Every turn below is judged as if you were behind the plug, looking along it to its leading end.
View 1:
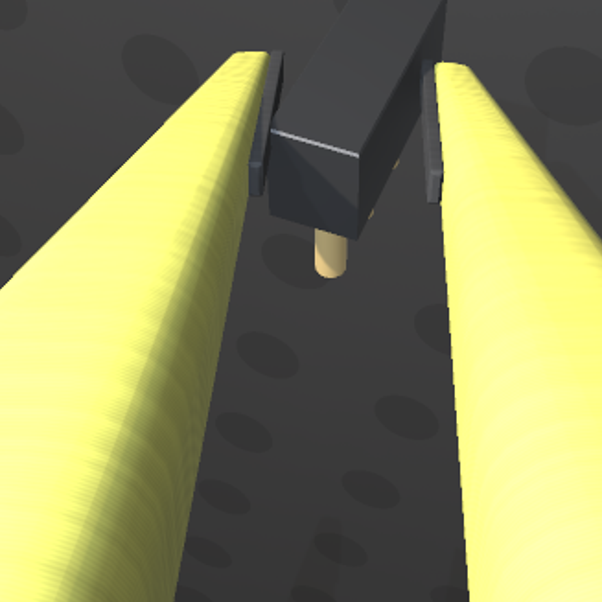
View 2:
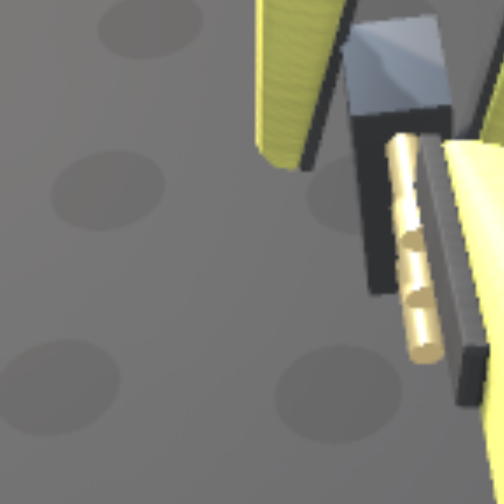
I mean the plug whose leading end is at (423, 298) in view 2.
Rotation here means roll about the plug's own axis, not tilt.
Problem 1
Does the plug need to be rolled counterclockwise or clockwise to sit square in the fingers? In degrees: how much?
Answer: 19 degrees counterclockwise
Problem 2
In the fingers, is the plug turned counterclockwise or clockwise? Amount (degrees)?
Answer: 19 degrees clockwise
